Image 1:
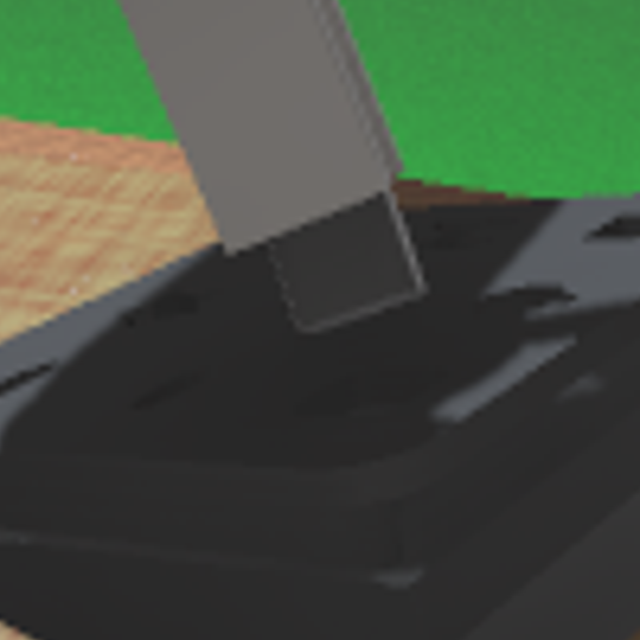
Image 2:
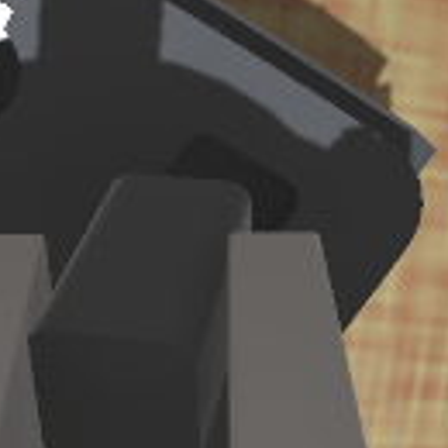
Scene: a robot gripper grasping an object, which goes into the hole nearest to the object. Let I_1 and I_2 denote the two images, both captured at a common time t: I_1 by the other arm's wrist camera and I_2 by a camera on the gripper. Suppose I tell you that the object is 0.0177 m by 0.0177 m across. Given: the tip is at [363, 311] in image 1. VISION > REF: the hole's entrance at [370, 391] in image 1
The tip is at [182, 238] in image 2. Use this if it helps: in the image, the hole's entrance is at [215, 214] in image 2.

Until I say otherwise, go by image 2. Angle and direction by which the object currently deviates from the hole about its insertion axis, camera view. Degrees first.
34° counterclockwise
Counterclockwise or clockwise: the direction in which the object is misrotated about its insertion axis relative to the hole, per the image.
counterclockwise
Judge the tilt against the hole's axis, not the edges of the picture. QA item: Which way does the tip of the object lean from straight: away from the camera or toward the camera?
The tip leans 4° toward the camera.
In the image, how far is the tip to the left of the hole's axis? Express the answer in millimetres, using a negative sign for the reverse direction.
+5.1
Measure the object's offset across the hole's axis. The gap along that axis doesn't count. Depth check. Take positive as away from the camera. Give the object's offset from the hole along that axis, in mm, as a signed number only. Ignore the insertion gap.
-2.2
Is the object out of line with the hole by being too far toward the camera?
Yes
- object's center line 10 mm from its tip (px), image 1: [340, 244]
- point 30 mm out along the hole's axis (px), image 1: [323, 184]
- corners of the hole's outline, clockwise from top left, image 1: [280, 414], [357, 368], [460, 369], [384, 418]
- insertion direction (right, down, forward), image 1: [0.23, 0.94, 0.24]
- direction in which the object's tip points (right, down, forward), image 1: [0.32, 0.94, -0.09]
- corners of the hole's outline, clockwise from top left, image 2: [196, 125], [308, 192], [234, 296], [123, 236]
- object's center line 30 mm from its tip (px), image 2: [120, 389]
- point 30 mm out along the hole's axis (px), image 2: [248, 315]
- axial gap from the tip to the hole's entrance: 10.0 mm
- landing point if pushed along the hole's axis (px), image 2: [175, 209]
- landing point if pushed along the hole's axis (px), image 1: [378, 378]
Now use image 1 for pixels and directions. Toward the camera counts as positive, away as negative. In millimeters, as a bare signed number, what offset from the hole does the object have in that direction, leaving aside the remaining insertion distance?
-5.3
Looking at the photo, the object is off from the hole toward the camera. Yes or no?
No
